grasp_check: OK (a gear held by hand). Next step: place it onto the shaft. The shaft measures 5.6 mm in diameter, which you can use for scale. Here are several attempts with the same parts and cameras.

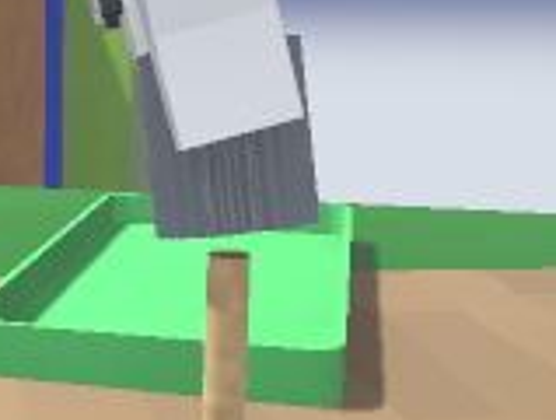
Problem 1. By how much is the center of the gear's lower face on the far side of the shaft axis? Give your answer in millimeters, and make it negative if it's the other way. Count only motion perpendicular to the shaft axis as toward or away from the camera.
-4
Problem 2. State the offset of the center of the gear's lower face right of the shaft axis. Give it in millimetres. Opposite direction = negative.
1
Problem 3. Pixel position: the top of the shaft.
(229, 254)
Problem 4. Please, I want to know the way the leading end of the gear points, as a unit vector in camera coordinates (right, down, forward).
[0.12, 0.99, 0.03]

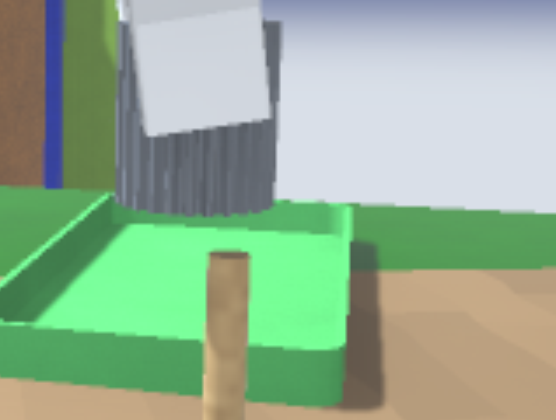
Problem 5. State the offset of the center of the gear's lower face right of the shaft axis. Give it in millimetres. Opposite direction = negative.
-5
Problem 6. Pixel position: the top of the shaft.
(229, 254)
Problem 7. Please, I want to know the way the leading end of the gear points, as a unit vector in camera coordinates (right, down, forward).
[0.00, 0.98, 0.19]

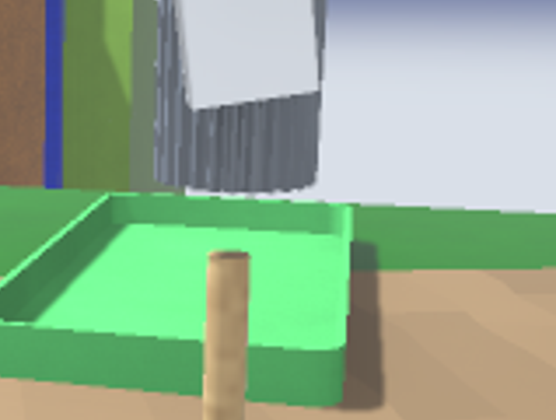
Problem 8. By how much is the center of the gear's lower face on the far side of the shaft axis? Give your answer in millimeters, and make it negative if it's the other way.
-1
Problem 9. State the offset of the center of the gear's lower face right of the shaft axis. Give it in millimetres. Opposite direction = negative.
0
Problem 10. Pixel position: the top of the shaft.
(229, 254)
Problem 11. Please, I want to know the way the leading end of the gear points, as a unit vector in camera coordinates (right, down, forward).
[0.00, 0.98, 0.21]

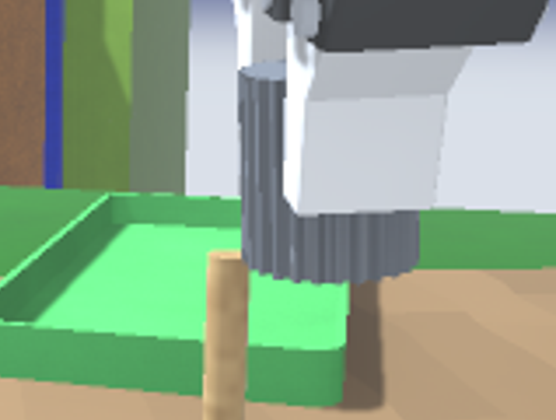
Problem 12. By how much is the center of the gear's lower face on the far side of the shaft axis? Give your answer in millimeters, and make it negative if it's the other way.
-10
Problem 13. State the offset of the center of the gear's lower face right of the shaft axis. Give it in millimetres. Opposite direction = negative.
12
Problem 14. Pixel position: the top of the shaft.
(229, 254)
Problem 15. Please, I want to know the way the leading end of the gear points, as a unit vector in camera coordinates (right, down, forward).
[0.08, 0.97, 0.25]

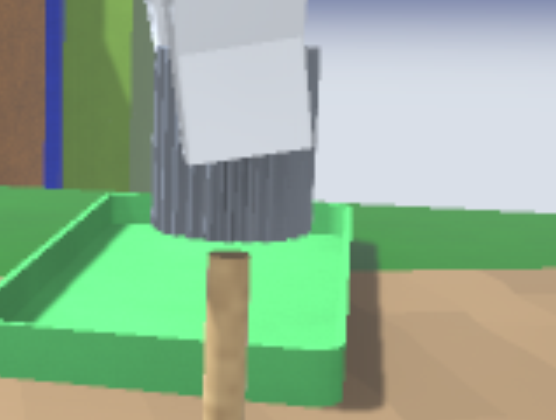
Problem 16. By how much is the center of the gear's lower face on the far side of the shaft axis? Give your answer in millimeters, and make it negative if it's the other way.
0
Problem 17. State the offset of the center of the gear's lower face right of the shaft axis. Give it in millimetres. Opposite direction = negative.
0
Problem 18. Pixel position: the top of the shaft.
(229, 254)
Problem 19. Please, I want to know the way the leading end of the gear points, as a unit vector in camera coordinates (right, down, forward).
[0.00, 0.98, 0.19]
